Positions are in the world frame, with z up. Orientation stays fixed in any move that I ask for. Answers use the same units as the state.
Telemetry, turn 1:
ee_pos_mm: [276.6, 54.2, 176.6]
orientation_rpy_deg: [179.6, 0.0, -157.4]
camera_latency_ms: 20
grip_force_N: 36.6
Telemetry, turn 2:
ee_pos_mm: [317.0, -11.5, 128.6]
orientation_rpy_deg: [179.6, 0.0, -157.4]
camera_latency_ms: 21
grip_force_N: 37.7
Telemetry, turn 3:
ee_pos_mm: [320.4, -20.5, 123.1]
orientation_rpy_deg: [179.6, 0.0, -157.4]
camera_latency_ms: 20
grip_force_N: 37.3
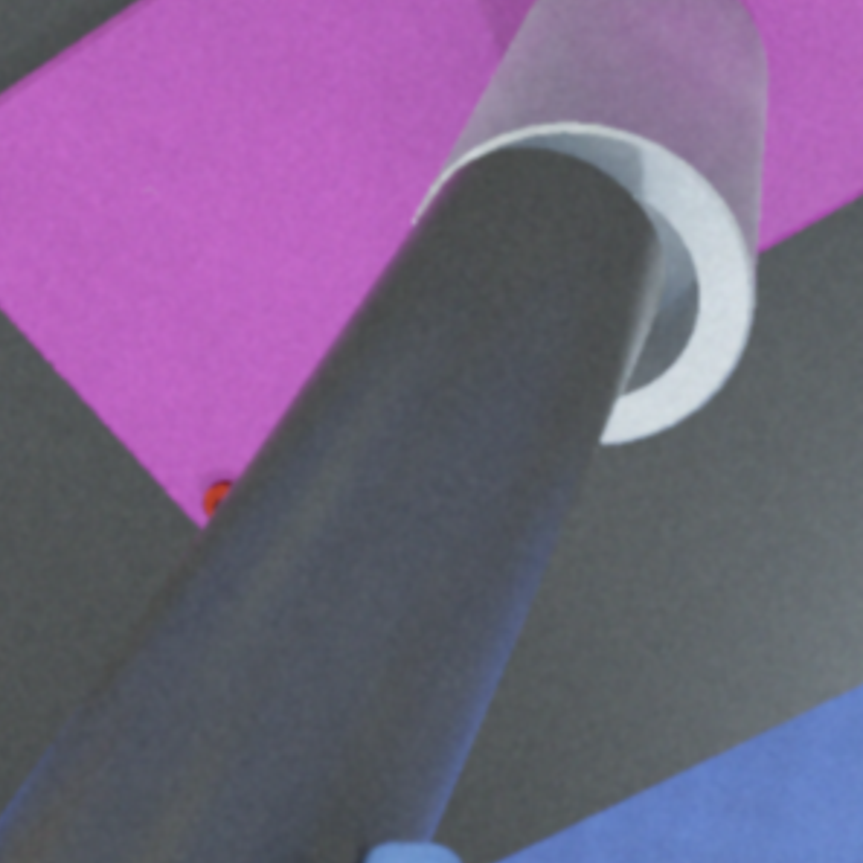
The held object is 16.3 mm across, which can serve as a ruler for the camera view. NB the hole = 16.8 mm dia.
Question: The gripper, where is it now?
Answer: [320.4, -20.5, 123.1]

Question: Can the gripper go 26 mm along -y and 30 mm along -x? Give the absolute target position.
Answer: [290.4, -46.5, 123.1]
